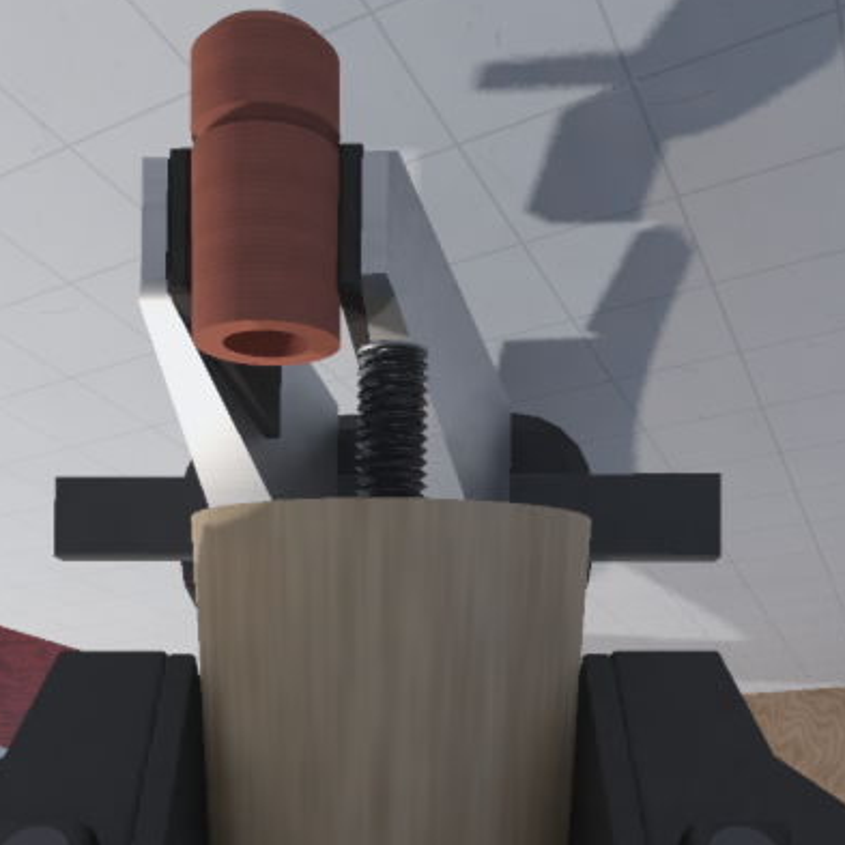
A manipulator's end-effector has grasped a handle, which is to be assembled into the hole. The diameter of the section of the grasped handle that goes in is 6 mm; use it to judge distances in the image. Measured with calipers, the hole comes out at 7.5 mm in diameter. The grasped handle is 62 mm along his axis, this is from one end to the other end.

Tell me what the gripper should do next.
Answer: Swing the handle's tail end 2° toward the viewer, pivoting on its tip. Shift the handle 10 mm to the left and 2 mm away from the viewer. Then push it straight in.
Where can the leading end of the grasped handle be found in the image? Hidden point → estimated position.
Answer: (392, 348)
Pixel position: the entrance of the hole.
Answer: (267, 344)
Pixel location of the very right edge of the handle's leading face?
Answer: (428, 349)
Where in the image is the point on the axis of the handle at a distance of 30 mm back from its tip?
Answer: (389, 716)
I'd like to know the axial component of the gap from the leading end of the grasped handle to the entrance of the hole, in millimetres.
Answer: 1 mm
